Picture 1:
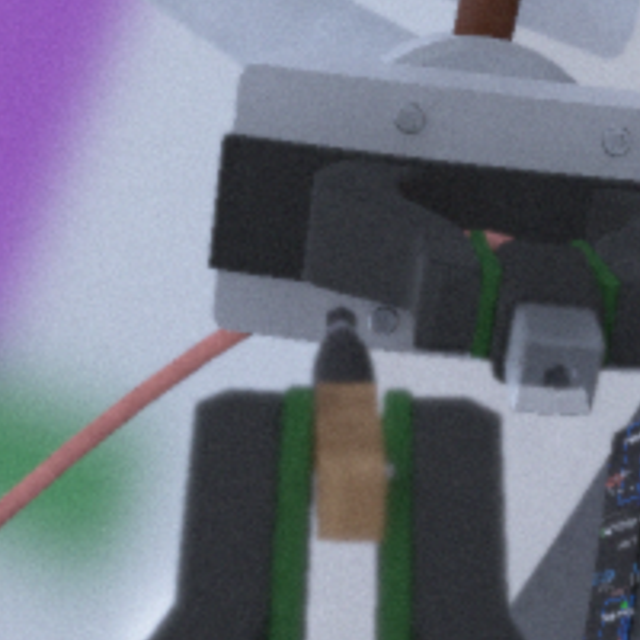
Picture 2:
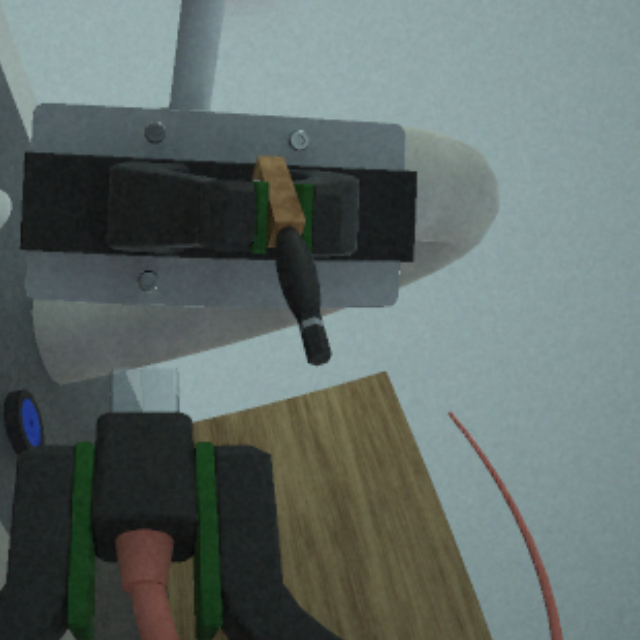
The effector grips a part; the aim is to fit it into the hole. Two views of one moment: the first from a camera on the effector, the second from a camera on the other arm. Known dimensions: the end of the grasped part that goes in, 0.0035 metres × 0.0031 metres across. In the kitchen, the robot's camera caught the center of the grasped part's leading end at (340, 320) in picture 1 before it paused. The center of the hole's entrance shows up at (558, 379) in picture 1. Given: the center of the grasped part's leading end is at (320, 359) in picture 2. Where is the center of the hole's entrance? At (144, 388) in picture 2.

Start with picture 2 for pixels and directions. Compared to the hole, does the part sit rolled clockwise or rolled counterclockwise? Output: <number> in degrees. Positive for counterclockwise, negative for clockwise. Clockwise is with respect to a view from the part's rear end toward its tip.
5
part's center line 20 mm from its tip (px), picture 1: (344, 397)
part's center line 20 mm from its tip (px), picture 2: (291, 252)
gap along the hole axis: 0.4 mm
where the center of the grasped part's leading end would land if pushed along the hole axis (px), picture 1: (340, 318)
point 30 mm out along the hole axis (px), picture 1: (600, 553)
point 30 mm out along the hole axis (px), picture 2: (144, 250)

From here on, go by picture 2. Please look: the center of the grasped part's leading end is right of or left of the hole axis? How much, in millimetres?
24.3 mm right

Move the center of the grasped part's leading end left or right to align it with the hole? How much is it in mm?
24.3 mm left

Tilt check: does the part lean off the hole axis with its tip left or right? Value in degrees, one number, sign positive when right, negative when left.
2

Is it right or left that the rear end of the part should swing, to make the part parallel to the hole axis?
right

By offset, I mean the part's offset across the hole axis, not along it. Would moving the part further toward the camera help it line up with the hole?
No

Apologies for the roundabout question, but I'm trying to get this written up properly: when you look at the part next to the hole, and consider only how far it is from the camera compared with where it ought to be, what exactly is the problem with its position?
It's too close to the camera
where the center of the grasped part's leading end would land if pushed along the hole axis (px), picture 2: (320, 361)

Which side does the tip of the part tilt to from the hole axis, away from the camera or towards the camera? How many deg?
8° away

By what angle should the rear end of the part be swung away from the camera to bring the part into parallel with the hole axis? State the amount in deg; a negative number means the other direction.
8

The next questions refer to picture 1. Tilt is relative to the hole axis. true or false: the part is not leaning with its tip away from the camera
false
